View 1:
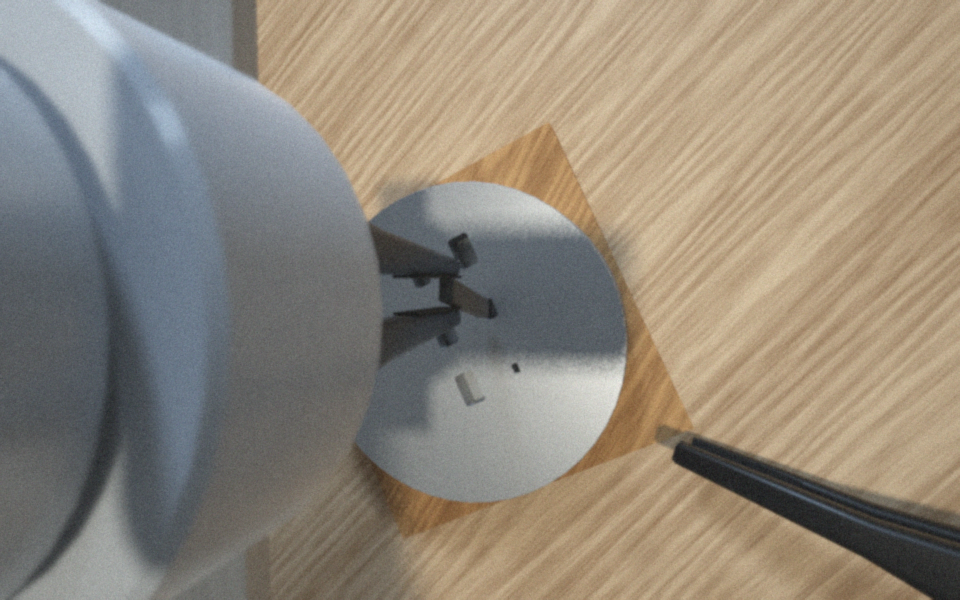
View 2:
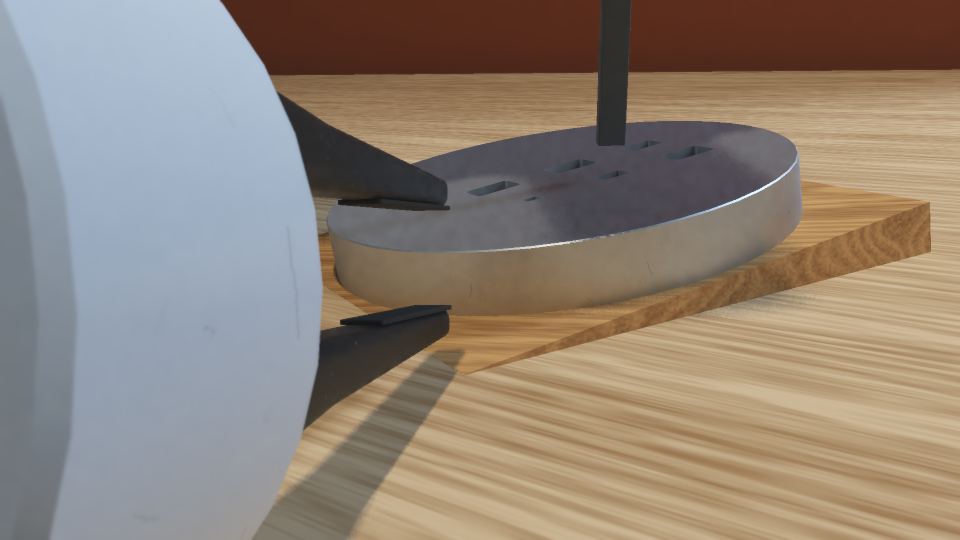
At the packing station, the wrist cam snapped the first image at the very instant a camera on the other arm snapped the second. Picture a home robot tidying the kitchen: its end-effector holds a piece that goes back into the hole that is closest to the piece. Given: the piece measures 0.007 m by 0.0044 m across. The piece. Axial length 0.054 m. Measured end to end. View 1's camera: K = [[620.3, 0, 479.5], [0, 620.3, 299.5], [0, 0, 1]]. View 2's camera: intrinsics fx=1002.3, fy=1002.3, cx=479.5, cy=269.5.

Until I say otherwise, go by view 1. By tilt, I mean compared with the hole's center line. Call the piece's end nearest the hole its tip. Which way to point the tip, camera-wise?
Toward the camera.

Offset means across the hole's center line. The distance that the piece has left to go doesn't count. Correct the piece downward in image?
Yes

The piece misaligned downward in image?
No

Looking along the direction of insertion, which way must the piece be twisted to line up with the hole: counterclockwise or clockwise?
counterclockwise

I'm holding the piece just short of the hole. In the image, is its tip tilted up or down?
Down
